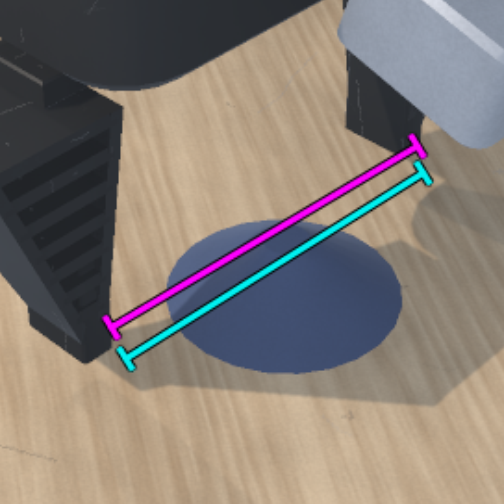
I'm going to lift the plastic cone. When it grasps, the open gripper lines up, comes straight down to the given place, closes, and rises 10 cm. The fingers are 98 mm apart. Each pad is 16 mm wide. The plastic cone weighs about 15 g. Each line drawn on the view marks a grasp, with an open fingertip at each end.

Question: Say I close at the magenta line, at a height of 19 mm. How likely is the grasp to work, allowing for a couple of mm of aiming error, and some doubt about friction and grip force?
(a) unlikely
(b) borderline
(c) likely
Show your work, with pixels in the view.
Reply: Open fingertips: [111, 327] and [417, 146]
Way in: clear.
Between the pads: nothing. They close 3 mm short of it.
Answer: a
